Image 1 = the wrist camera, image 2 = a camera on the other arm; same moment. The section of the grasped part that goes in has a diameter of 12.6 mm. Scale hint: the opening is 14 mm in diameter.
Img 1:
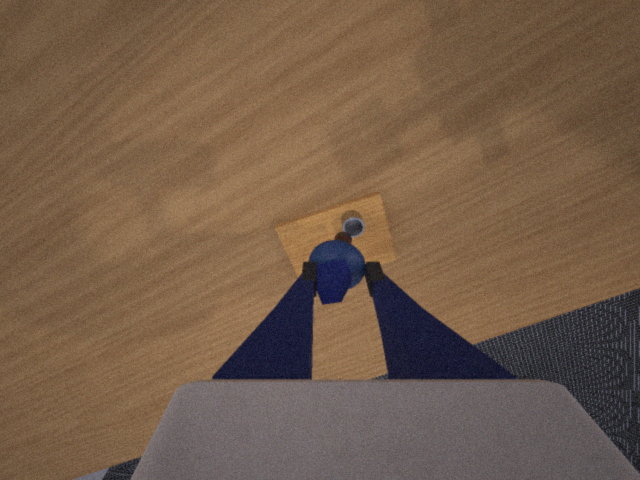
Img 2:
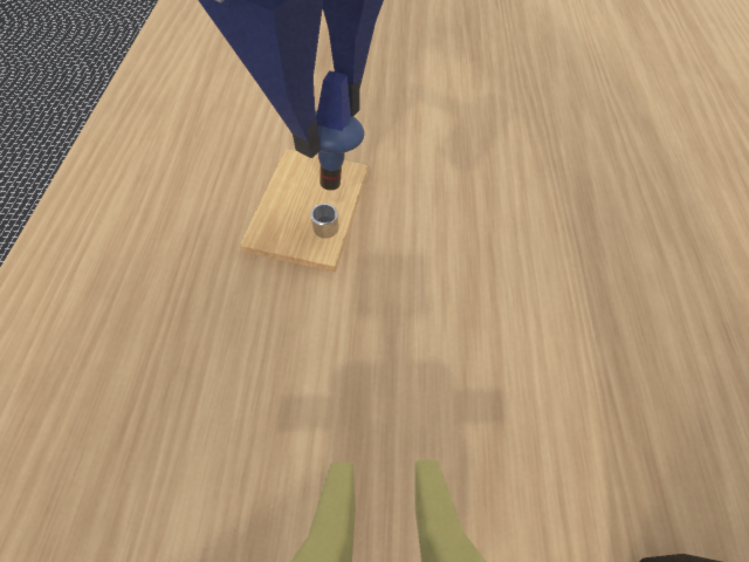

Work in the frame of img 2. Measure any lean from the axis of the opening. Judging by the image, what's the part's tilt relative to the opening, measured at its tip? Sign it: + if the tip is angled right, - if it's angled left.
-7°
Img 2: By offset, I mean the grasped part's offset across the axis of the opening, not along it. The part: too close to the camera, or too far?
Too far
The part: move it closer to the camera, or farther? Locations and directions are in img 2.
Closer
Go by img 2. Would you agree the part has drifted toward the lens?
No
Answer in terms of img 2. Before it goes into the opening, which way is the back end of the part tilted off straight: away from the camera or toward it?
The back end is tilted 8° away from the camera.
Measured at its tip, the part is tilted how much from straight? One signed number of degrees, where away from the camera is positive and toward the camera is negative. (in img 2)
-8°
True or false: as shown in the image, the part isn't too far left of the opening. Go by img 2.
True
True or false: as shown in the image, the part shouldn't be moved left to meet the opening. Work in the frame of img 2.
False
